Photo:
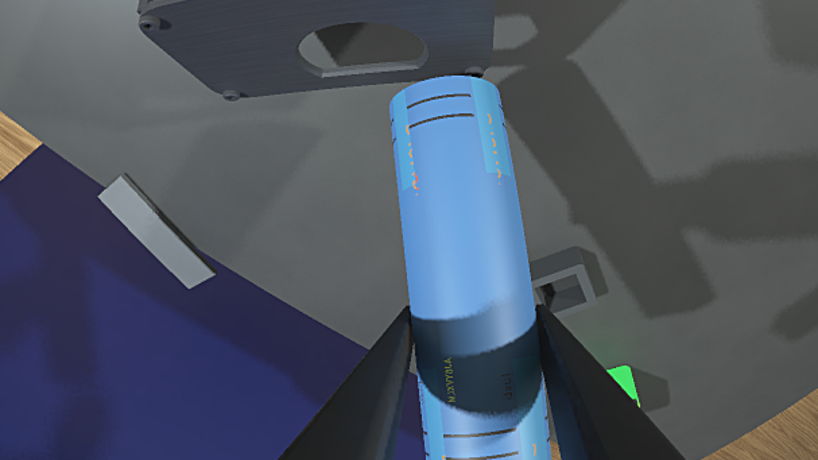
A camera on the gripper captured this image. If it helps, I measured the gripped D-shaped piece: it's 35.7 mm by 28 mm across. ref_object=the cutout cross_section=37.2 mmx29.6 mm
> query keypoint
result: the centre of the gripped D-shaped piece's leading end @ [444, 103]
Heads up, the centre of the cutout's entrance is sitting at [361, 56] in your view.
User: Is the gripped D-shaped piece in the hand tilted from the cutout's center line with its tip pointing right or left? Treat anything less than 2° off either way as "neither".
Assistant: left

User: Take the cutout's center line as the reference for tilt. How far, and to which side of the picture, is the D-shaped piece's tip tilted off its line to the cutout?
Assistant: 5° to the left

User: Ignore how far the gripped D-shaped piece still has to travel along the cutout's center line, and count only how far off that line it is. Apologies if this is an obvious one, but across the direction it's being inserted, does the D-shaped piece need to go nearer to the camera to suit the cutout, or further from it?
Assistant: nearer

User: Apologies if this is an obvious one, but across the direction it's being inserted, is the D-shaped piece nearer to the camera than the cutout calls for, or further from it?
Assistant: further

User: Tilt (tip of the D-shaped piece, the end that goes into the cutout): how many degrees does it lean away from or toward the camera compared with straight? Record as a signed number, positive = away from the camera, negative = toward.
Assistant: 5°

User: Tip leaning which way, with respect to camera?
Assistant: Away from the camera.

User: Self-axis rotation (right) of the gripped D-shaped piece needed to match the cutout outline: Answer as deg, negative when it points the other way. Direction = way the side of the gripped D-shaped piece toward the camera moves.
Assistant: -1

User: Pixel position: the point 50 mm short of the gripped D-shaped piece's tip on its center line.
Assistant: [466, 257]

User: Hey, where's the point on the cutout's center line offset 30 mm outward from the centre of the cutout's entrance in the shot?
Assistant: [361, 154]

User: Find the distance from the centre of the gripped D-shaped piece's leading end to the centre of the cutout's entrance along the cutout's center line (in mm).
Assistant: 8.4 mm

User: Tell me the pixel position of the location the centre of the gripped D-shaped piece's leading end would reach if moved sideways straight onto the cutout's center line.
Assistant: [361, 81]

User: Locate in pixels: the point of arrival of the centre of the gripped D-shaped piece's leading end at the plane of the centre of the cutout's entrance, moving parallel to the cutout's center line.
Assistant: [443, 79]
